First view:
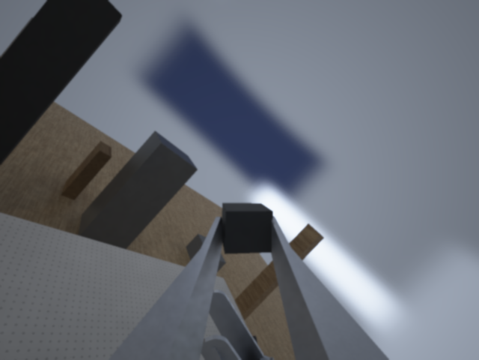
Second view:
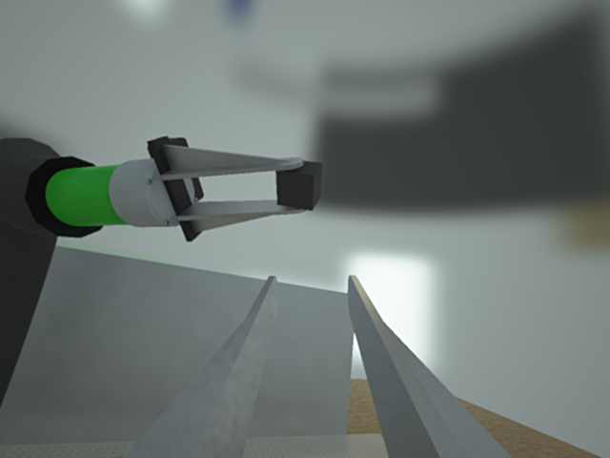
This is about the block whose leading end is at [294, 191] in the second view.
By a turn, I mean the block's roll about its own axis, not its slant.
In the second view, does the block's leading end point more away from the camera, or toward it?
Toward
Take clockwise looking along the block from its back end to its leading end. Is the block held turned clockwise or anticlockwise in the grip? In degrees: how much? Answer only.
Anticlockwise, 10.1°
